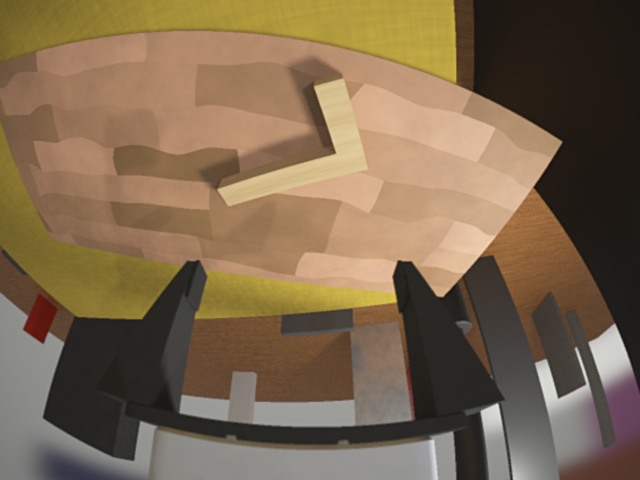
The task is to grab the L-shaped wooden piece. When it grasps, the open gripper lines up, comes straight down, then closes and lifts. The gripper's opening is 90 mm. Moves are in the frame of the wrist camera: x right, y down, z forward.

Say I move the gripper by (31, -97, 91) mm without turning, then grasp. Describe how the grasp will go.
It's held firmly, and lifts cleanly.
